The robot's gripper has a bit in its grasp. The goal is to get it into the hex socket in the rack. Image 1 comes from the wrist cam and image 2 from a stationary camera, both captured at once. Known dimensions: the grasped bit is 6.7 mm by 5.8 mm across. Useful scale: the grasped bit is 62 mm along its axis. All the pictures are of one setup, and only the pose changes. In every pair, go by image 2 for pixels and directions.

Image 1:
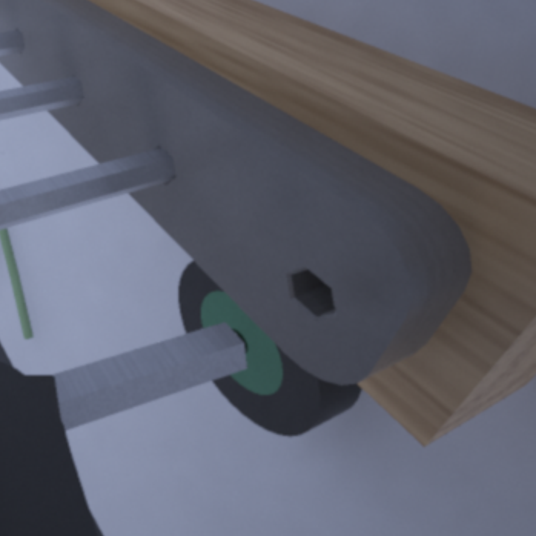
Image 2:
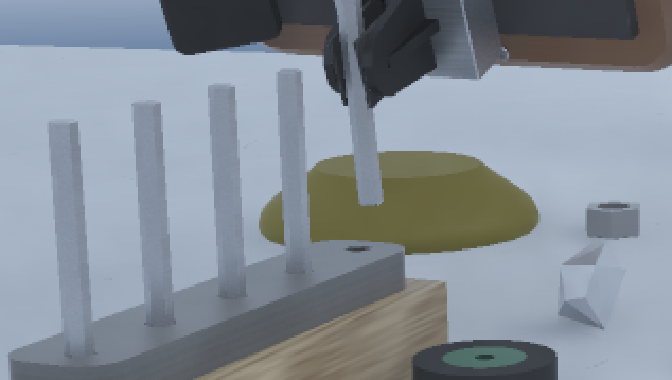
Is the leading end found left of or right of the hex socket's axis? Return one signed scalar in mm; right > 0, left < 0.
4

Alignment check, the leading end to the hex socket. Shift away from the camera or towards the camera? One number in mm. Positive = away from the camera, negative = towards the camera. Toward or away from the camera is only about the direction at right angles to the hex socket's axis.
2
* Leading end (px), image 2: [371, 203]

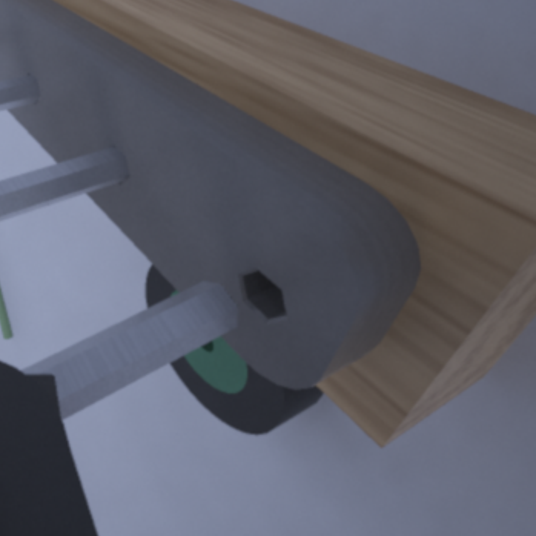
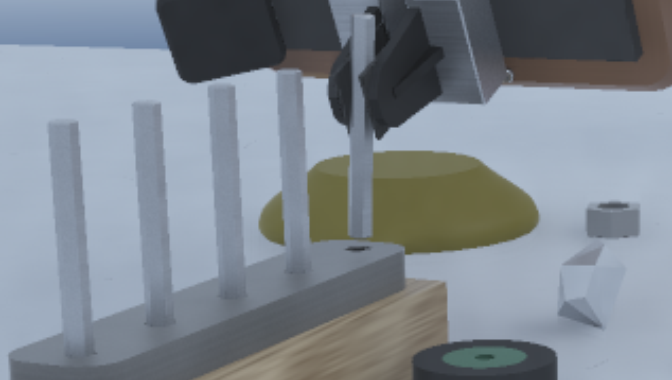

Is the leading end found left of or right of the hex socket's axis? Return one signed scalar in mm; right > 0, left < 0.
0

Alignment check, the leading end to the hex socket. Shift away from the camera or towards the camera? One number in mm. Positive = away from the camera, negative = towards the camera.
3
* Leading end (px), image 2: [359, 236]
